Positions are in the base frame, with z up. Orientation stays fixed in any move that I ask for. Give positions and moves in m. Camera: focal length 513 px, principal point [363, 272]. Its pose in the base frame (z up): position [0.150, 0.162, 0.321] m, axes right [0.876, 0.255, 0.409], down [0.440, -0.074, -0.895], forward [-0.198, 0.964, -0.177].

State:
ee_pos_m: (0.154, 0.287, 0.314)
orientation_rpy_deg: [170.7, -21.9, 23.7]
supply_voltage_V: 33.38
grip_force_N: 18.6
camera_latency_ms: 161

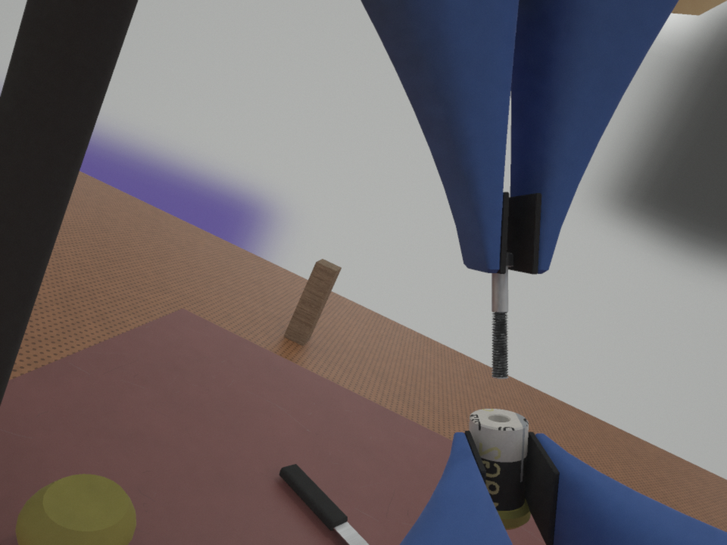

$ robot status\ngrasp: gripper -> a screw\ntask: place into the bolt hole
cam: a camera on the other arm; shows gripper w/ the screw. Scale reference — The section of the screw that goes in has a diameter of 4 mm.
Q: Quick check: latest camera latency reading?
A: 161 ms
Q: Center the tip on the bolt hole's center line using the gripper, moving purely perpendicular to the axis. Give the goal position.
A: (0.154, 0.288, 0.314)
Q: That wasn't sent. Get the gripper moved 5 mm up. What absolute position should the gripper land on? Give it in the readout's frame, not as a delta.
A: (0.154, 0.287, 0.319)
